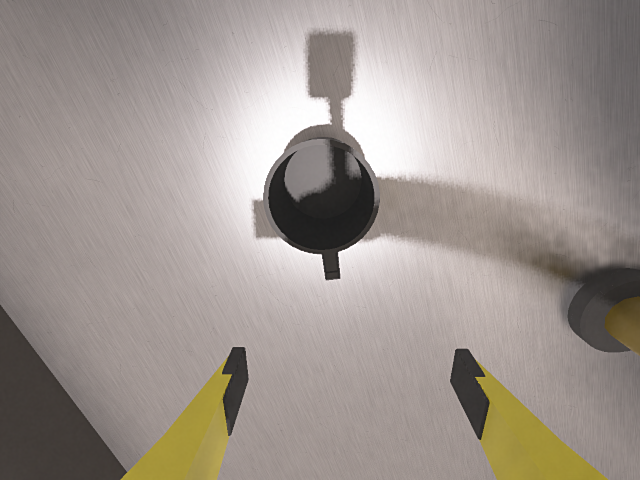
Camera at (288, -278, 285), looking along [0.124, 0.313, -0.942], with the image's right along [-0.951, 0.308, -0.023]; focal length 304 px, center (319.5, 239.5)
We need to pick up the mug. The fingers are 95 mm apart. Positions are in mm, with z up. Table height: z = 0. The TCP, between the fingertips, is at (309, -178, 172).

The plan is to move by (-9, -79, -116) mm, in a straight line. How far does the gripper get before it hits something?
All the way

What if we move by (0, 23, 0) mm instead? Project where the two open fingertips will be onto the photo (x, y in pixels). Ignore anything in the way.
(265, 399) and (460, 401)
